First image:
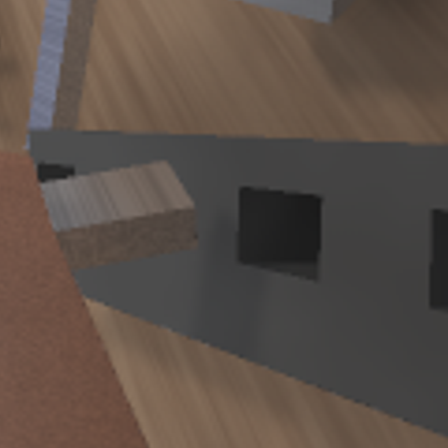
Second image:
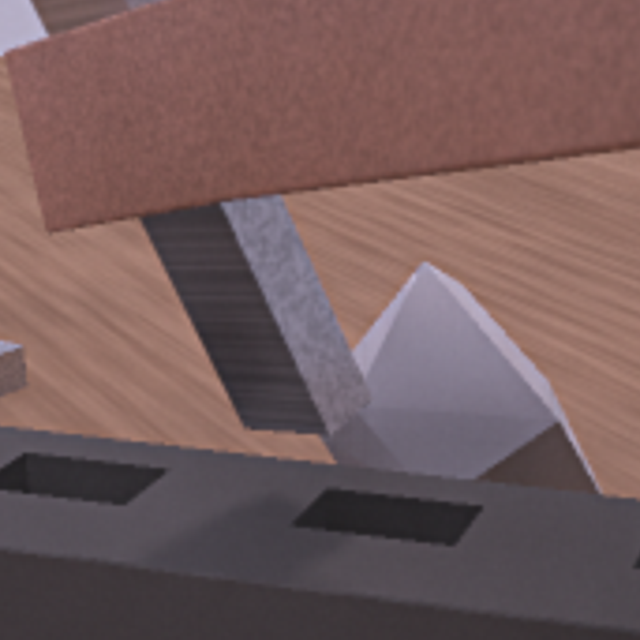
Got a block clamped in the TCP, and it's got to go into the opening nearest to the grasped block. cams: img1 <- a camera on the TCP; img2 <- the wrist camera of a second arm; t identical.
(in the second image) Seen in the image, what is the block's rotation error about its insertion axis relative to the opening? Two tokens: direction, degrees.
clockwise 24

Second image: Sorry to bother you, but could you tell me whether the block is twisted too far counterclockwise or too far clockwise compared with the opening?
Clockwise

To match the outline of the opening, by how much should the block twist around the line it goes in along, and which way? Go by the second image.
Anticlockwise, 24°.

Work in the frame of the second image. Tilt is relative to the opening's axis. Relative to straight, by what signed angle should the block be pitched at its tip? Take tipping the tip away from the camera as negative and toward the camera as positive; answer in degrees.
+7°

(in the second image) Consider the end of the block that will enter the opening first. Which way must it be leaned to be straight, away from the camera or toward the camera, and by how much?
Toward the camera, 7°

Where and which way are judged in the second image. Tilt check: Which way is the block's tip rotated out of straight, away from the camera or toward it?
The tip is rotated 7° away from the camera.

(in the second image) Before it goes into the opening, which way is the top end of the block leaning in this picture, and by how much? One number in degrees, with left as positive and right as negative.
22°

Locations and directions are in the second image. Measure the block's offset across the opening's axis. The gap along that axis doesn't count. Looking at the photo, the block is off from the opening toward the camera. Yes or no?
No

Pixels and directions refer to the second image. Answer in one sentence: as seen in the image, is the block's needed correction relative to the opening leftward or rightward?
Its needed correction is rightward.
